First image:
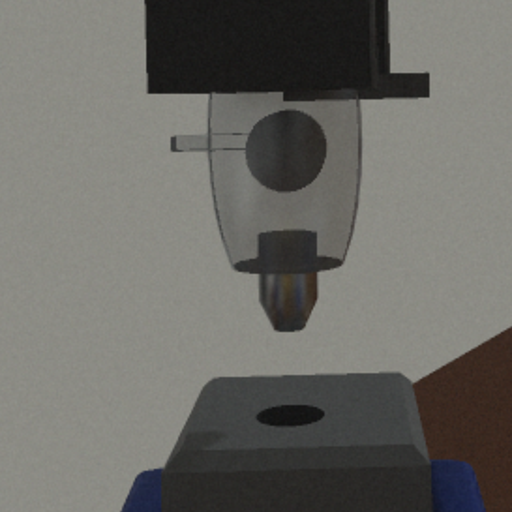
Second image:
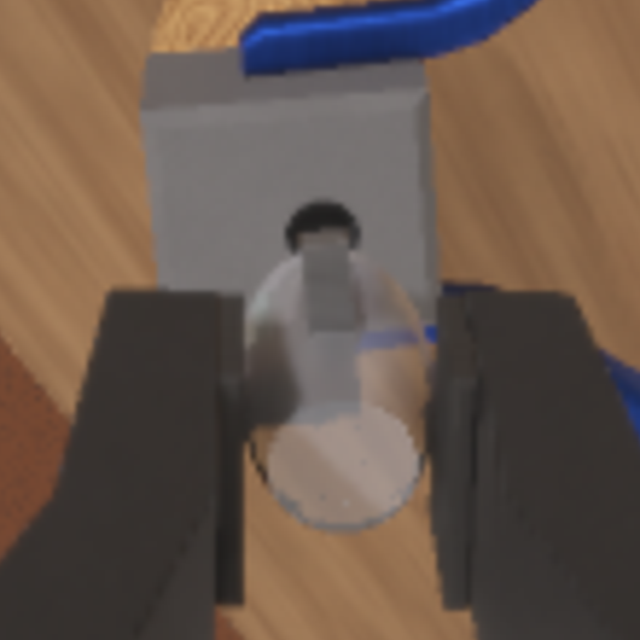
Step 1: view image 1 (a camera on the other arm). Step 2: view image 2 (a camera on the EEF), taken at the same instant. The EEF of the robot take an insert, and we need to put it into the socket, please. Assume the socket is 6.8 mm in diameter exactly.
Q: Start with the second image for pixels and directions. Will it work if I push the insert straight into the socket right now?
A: Yes. It's lined up and straight, so guide it straight in.
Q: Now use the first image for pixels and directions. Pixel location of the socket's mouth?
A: [290, 415]
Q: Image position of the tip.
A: [289, 328]
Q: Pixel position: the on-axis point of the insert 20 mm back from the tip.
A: [284, 126]
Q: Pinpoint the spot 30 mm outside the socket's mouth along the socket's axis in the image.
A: [283, 110]
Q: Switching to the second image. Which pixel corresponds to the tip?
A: [326, 274]
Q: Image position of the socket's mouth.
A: [323, 234]
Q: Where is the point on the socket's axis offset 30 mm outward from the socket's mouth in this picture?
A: [337, 396]
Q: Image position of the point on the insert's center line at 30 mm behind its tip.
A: [341, 450]
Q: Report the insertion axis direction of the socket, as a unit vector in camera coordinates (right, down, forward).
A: [0.01, -0.32, 0.95]
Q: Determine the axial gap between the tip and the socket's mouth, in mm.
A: 8.4 mm
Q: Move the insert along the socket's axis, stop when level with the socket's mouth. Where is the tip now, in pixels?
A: [322, 234]
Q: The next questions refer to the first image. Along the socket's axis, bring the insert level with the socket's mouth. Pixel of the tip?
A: [290, 415]
